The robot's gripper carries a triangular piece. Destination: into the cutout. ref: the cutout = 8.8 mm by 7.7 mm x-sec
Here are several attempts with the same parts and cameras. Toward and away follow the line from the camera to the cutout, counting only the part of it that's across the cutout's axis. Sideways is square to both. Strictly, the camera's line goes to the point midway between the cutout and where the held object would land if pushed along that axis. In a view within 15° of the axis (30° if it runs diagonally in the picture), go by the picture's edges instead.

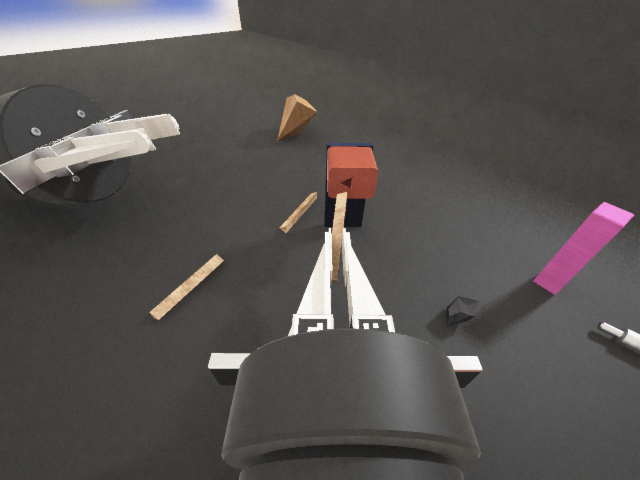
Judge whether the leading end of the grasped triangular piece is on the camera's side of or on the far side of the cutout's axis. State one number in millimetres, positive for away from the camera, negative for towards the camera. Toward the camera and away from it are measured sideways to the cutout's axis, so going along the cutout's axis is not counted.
4
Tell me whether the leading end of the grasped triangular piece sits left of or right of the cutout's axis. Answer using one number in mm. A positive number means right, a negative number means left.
-3
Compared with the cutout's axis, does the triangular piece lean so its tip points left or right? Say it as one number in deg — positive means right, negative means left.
11
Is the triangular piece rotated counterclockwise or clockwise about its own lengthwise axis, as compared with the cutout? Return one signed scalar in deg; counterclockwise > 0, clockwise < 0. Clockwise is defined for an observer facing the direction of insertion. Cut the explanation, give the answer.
2
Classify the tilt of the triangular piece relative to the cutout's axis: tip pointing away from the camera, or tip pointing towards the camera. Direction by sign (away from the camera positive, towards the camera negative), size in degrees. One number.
-20
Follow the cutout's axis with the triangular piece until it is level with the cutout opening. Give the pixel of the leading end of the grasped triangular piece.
(342, 188)

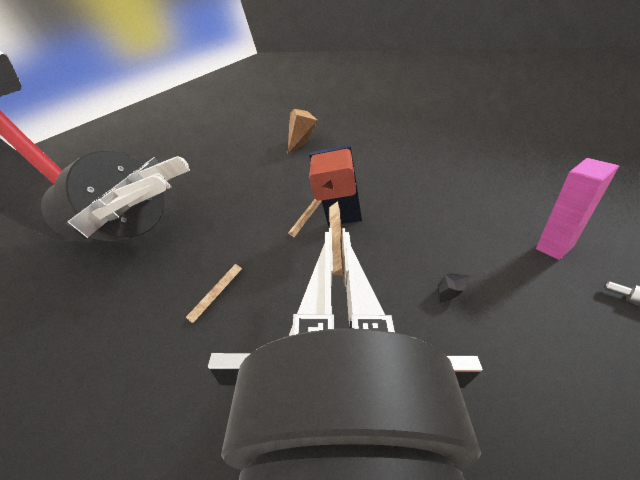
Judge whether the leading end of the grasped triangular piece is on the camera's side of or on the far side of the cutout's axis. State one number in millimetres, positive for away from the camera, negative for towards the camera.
2
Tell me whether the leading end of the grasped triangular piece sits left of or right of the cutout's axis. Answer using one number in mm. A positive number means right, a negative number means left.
5
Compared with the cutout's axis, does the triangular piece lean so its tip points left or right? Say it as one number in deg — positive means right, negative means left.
-1
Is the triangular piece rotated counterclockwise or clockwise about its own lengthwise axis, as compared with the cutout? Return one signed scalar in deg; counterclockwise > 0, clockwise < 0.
0
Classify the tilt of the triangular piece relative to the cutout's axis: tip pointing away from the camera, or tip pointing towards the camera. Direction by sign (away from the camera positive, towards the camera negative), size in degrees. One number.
0
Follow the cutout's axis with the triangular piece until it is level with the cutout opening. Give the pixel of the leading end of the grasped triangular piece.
(335, 188)

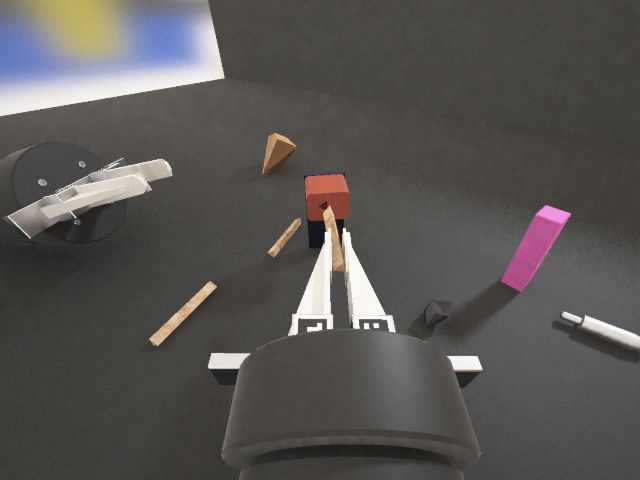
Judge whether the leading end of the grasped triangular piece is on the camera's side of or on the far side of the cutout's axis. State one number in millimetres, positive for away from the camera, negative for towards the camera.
-5
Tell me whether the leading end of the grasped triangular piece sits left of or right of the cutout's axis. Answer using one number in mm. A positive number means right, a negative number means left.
3
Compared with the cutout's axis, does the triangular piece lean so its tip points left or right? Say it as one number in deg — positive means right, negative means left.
-1
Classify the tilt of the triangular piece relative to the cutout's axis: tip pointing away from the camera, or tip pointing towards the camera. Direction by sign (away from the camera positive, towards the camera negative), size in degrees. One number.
1
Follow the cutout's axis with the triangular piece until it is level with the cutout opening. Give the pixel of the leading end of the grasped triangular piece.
(326, 200)

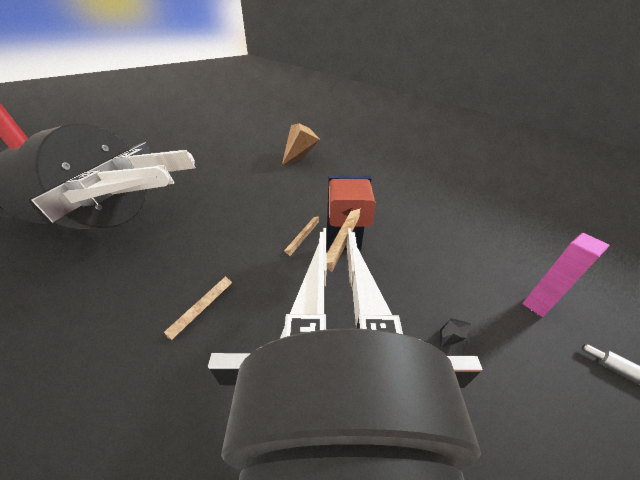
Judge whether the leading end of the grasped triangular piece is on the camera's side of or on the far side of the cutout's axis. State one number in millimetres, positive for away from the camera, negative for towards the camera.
-5
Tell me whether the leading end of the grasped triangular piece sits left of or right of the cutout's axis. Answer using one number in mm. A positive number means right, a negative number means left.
6
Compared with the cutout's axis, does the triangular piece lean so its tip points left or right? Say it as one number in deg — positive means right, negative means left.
19
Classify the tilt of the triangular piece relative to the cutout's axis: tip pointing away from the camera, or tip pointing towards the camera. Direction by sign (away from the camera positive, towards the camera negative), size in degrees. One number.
9
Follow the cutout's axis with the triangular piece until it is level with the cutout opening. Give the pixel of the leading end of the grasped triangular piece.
(355, 206)

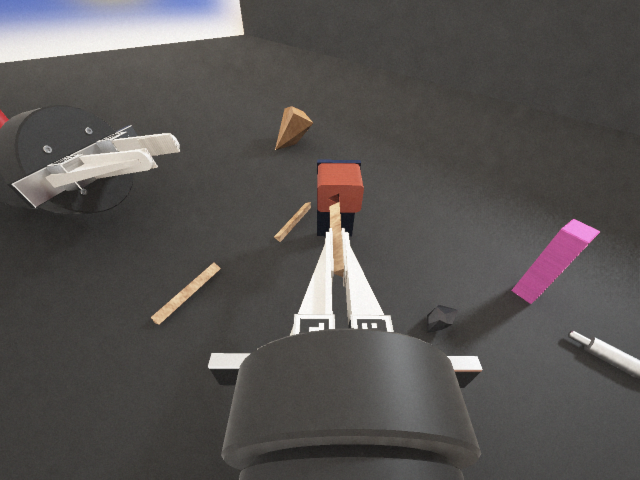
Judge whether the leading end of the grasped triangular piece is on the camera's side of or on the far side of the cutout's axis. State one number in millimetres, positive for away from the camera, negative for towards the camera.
0
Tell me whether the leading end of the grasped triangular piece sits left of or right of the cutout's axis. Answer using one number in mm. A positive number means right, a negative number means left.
0
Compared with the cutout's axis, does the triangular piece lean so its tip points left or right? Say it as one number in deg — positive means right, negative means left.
0
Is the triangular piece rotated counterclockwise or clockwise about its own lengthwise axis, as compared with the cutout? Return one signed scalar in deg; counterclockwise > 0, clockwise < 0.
0
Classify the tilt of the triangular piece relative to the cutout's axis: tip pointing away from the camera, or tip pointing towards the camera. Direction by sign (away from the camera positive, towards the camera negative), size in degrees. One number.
0
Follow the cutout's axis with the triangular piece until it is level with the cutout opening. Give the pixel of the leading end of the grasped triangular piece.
(335, 198)

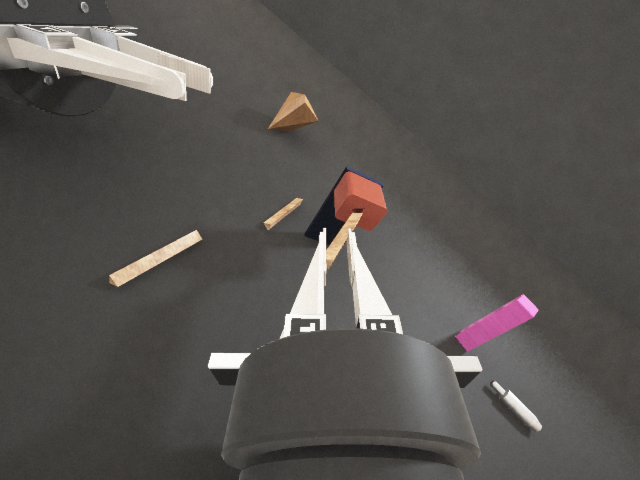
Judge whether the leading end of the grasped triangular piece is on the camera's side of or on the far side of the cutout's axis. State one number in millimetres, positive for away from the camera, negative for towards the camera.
0
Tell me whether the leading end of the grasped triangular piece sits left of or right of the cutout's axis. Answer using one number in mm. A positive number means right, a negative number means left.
0
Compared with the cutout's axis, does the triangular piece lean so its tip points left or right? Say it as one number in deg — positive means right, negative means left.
19
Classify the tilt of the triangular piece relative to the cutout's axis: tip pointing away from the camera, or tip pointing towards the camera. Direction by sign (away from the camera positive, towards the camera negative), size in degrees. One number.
16
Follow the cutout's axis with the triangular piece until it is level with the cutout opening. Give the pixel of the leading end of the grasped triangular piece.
(357, 211)

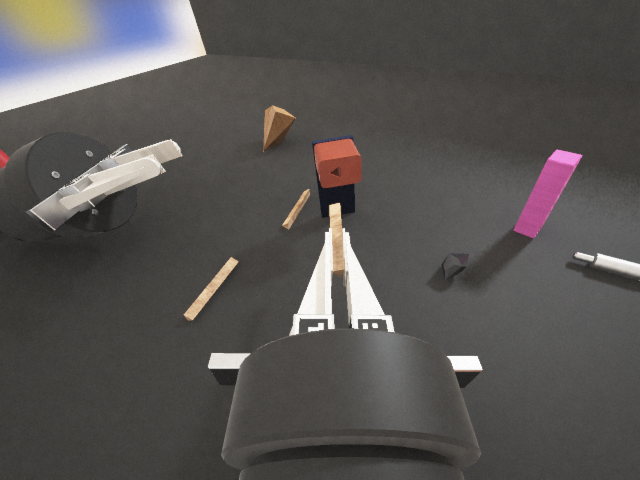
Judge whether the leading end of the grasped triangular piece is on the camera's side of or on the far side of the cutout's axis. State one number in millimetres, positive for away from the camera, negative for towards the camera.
6
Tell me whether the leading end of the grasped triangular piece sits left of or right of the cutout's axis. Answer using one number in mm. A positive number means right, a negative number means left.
-8
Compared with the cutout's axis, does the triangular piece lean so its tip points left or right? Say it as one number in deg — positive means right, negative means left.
8
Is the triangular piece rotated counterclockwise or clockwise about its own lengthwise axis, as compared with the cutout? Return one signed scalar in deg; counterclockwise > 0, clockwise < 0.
-19
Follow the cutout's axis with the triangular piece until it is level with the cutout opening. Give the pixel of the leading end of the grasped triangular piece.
(328, 182)

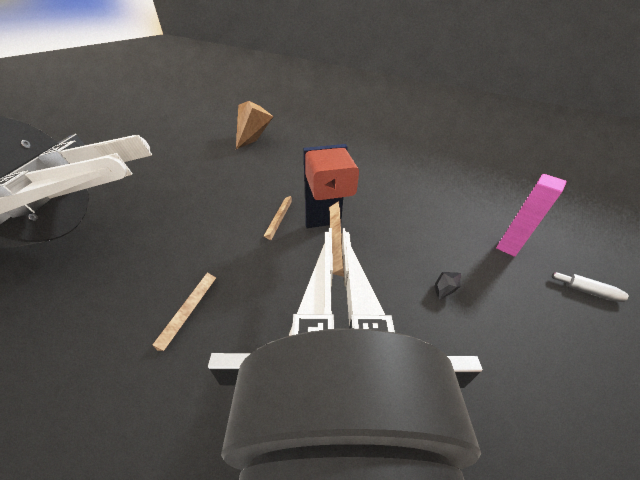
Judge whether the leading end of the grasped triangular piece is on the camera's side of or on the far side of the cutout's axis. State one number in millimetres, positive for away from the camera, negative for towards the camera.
8
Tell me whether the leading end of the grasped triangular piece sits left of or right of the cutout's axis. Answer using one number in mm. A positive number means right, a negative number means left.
-4
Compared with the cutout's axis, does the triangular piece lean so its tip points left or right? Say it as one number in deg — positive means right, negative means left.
12
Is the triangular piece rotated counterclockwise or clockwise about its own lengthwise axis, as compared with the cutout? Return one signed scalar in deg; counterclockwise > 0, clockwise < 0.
10
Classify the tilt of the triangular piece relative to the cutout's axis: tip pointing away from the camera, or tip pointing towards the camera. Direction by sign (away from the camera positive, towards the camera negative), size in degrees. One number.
5
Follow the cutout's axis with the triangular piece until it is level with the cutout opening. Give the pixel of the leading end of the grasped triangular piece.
(331, 195)
